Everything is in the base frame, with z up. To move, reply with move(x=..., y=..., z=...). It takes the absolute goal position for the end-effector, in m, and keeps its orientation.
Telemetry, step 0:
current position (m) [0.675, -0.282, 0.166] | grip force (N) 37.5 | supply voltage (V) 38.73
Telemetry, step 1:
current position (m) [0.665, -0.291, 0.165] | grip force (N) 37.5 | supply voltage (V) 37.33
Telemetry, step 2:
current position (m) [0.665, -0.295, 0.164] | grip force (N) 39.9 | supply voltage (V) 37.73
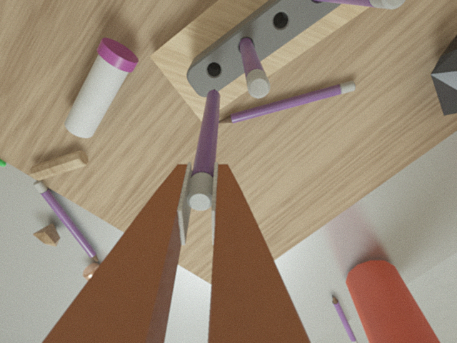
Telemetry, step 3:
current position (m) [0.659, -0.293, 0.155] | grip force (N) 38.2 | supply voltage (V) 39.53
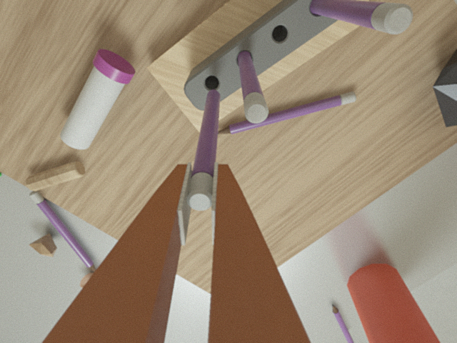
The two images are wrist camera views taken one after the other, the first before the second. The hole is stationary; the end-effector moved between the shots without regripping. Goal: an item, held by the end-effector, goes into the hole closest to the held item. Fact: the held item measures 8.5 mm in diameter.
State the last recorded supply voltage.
39.53 V
